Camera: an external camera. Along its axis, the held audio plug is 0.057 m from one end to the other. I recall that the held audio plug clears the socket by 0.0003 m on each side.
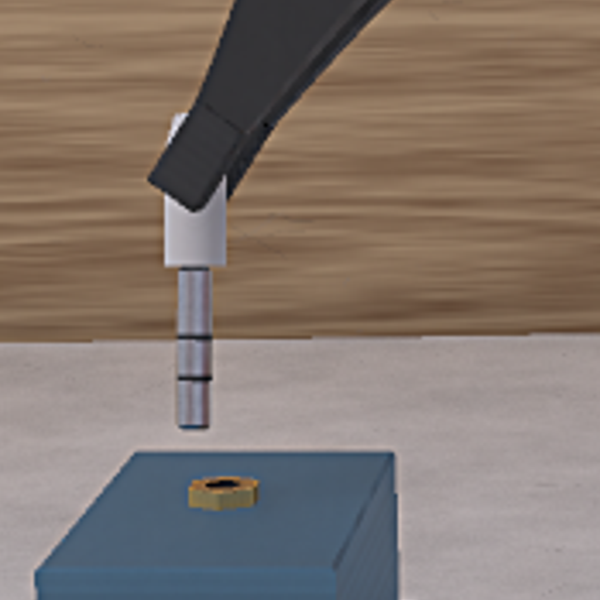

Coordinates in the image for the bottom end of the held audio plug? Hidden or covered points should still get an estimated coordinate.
(194, 429)
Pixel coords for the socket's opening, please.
(223, 484)
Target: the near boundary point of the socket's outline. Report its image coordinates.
(223, 488)
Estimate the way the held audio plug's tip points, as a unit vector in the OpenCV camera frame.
[-0.02, 0.99, 0.16]
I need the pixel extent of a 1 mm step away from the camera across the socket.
1.2
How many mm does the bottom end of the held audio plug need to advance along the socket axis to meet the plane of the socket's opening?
12.0 mm
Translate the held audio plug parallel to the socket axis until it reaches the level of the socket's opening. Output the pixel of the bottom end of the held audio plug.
(197, 493)
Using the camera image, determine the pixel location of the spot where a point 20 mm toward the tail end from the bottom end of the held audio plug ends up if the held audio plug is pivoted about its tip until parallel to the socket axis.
(188, 322)
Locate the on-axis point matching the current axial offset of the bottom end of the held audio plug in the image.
(220, 422)
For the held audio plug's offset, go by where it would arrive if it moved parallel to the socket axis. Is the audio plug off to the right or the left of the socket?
It's off to the left.
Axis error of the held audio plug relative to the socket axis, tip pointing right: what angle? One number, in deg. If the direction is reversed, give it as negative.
-3
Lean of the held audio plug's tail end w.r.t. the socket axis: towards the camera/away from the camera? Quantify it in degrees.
10 degrees away
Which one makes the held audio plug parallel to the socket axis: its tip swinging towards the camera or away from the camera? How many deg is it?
10 degrees away
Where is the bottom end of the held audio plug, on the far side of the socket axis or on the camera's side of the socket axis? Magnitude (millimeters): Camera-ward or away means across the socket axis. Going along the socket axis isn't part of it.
Unclear from this view: somewhere between 12.0 mm to the camera's side and 0.0 mm. A closer look or another angle would help.
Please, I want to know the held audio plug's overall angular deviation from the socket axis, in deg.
10
